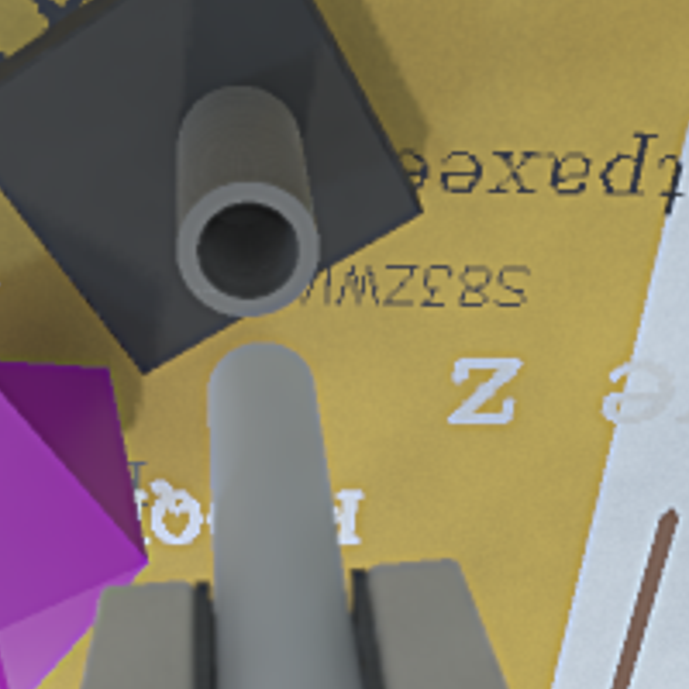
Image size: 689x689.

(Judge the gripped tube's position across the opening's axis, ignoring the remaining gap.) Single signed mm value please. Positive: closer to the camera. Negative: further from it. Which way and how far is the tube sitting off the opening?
-5.4

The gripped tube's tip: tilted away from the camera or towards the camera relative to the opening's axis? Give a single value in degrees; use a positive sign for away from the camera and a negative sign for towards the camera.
2.1

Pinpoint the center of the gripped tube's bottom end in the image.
(261, 391)

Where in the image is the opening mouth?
(248, 251)

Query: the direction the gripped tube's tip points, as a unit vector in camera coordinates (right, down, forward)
[-0.06, -0.64, 0.76]

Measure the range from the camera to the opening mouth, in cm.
16.6 cm

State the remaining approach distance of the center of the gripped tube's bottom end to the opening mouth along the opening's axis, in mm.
23.3 mm

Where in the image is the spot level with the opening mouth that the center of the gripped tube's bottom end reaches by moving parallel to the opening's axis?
(253, 293)

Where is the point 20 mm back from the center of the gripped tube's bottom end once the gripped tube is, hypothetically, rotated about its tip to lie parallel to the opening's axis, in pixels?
(270, 496)
